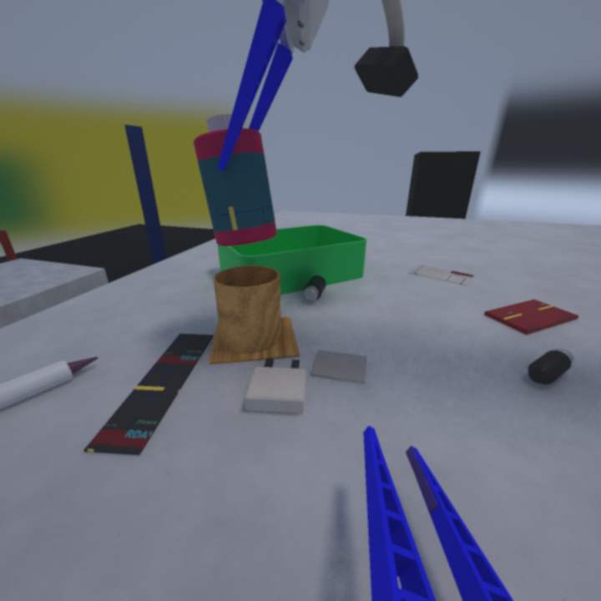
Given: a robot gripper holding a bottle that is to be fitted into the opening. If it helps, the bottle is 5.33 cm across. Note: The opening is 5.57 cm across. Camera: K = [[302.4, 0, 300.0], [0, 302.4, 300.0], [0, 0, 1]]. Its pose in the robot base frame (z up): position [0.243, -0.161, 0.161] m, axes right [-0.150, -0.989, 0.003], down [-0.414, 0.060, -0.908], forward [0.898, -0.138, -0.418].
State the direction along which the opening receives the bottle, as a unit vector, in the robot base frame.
[0.00, 0.00, -1.00]
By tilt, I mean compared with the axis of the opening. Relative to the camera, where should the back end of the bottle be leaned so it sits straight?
Toward the camera
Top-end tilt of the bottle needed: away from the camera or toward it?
The top end needs tilting 6.7° toward the camera.
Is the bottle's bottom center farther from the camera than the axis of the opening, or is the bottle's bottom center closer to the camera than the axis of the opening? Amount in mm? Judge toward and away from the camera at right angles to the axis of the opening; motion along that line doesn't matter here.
Hard to tell from this view: probably between 4.0 mm closer and 8.0 mm farther. A closer look or another angle would help.
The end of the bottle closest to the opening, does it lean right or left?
It leans right.
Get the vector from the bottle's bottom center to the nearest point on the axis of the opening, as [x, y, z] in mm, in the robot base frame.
[-4.7, 2.6, 0.0]
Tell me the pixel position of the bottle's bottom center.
(247,240)
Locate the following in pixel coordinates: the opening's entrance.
(247,275)
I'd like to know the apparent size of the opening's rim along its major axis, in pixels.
62 px
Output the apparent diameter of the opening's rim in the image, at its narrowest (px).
21 px
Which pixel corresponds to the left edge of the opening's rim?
(215,277)
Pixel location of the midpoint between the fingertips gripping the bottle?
(230,168)
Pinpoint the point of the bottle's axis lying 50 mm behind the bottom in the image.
(235,179)
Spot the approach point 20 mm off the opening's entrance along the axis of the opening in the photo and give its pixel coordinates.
(245,254)
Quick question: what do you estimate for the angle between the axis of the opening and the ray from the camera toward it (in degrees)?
70.3°
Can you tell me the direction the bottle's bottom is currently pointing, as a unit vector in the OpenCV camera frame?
[0.14, 0.93, 0.33]
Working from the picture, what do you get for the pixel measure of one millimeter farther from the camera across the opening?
0.4
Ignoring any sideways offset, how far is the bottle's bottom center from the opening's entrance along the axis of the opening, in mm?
31.0 mm
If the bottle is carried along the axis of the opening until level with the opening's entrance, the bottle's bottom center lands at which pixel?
(249,273)
